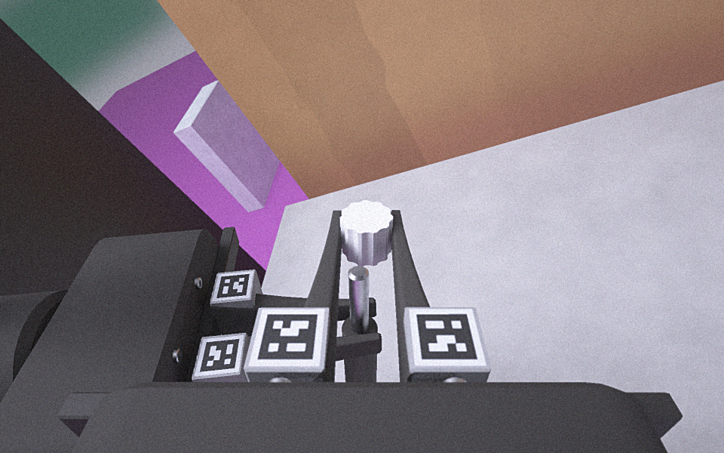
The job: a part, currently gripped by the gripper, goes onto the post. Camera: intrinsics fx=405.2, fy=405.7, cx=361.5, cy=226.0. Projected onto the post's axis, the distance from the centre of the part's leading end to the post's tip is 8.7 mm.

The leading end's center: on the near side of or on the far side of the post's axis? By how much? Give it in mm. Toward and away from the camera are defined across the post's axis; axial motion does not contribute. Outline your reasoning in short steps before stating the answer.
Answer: Leading end at [366, 248], post at [358, 271]
Gap along the axis ≈ 8.7 mm
Pushed straight on, it lands at [366, 266]
Its miss has a component of 4.8 px to the far side
Scale that way ≈ 1.97 px/mm
Offset = 4.8 / 1.97 = 2.4 mm
Final answer: far side, 2.4 mm
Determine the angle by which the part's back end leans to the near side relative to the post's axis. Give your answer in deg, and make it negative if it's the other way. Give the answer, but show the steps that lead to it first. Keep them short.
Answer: Leading end at [366, 248]
10 mm back along its center line: [366, 227]
If it were straight, that would be at [366, 227]
The difference has a component of 0.0 px to the near side
At about 1.9 px/mm, that's 0.0 / 1.9 = 0.0 mm
Its back end leans asin(0.0 / 10) = 0° that way
Final answer: 0
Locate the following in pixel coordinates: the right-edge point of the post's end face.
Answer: [365, 270]
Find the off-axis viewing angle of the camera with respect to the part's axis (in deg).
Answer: 47°
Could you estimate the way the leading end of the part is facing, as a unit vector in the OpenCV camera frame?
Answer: [0.01, 0.77, 0.64]
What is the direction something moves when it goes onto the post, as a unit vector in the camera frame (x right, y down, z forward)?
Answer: [0.01, 0.77, 0.64]
